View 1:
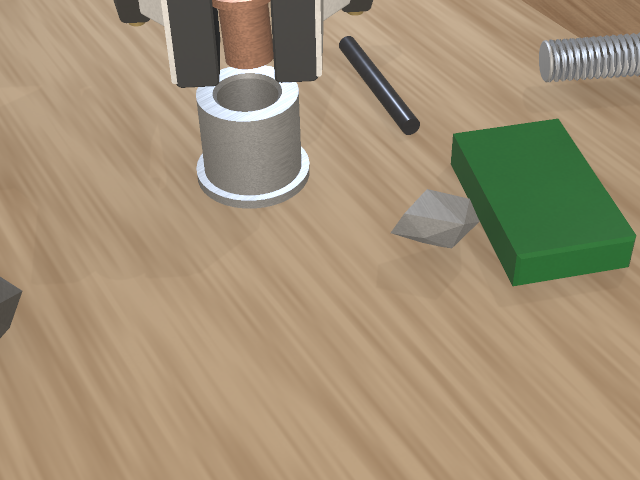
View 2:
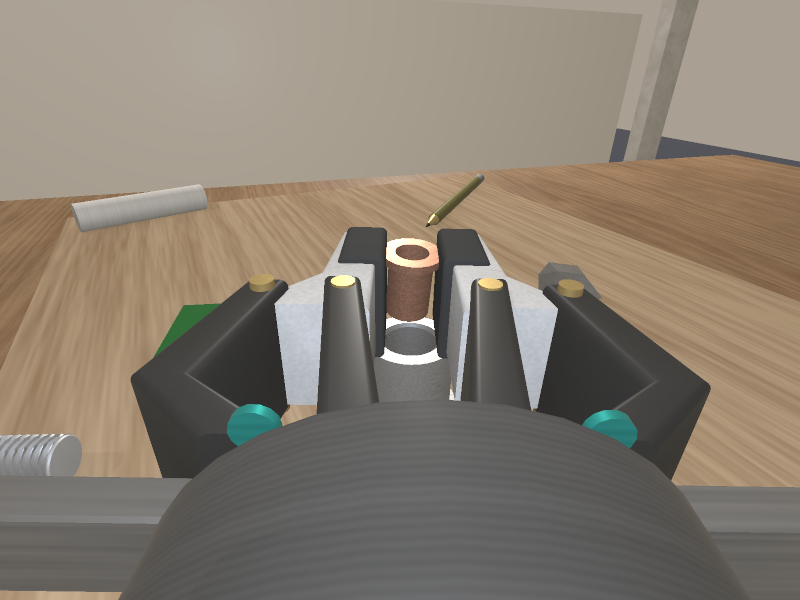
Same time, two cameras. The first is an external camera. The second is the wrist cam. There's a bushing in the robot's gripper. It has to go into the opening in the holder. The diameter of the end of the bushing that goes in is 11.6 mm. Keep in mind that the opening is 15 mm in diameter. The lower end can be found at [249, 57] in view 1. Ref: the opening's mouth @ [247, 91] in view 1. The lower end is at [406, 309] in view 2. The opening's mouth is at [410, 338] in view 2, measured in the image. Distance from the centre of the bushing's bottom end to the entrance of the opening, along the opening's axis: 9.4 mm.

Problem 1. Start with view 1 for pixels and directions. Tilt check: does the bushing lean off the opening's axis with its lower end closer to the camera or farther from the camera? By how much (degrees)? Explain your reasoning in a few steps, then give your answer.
Lower end at [249, 57]
10 mm back along its center line: [244, 18]
If it were straight, that would be at [247, 20]
The difference has a component of 2.0 px farther from the camera
At about 2.18 px/mm, that's 2.0 / 2.18 = 0.9 mm
Its upper end leans asin(0.9 / 10) = 5° that way, so its lower end points closer to the camera
Answer: closer, 5°

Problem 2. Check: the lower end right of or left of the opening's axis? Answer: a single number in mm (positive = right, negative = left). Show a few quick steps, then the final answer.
Lower end at [249, 57], opening at [247, 91]
Gap along the axis ≈ 9.4 mm
Pushed straight in, it lands at [252, 91]
Its miss has a component of 5.0 px right
Scale that way ≈ 4.14 px/mm
Offset = 5.0 / 4.14 = 1.2 mm
Answer: 1.2

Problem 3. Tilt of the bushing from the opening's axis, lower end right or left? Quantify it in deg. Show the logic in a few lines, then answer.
Lower end at [249, 57]
10 mm back along its center line: [244, 18]
If it were straight, that would be at [247, 20]
The difference has a component of 2.1 px left
At about 4.35 px/mm, that's 2.1 / 4.35 = 0.5 mm
Its upper end leans asin(0.5 / 10) = 3° that way, so its lower end points right
Answer: right, 3°
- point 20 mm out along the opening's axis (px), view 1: [241, 18]
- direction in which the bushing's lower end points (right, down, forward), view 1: [0.08, 0.80, 0.59]
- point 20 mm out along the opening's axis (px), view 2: [412, 274]
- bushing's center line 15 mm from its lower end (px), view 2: [411, 260]
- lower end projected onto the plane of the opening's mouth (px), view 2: [406, 338]
